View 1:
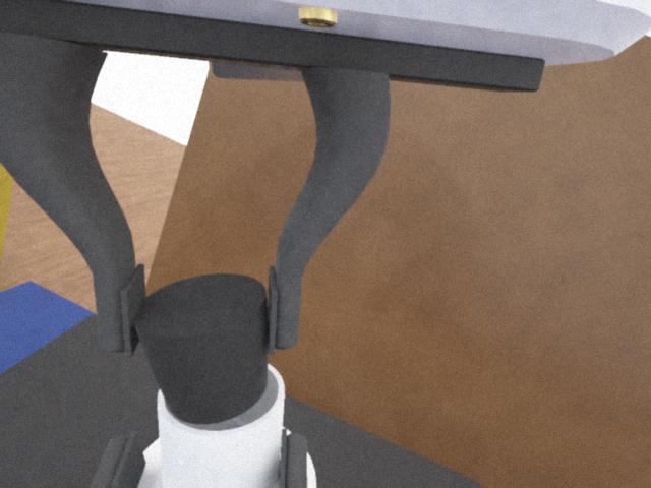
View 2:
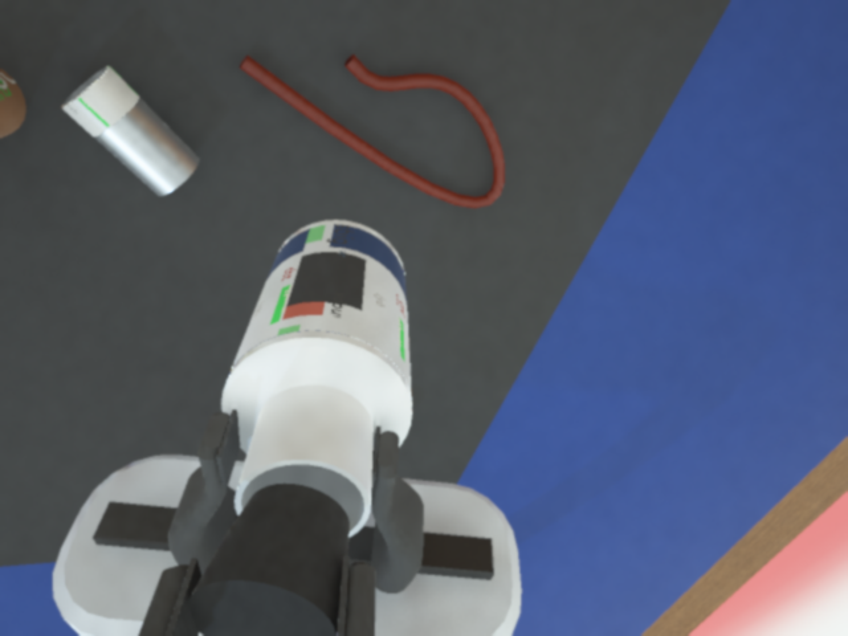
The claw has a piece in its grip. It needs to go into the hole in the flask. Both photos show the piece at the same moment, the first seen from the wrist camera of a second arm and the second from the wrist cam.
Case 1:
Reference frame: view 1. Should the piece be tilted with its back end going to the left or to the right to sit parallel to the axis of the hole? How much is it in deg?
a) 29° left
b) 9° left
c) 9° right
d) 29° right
c
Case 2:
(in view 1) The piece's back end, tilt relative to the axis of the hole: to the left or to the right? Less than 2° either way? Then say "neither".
left
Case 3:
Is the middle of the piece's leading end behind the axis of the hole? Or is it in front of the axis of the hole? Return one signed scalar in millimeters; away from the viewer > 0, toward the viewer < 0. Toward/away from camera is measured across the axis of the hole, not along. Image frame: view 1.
-1.7
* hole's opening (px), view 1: x=223, y=389
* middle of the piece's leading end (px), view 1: x=218, y=387
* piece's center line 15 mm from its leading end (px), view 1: x=208, y=333
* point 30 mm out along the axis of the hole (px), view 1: x=224, y=275
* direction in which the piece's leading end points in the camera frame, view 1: [0.06, 0.93, 0.36]
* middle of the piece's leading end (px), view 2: x=298, y=519
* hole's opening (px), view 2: x=303, y=506
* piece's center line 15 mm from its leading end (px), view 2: x=276, y=583
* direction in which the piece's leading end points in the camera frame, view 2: [0.10, -0.53, 0.84]
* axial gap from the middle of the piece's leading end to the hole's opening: 1.9 mm
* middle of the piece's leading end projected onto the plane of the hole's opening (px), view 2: x=299, y=511
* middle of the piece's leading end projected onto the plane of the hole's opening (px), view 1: x=218, y=394
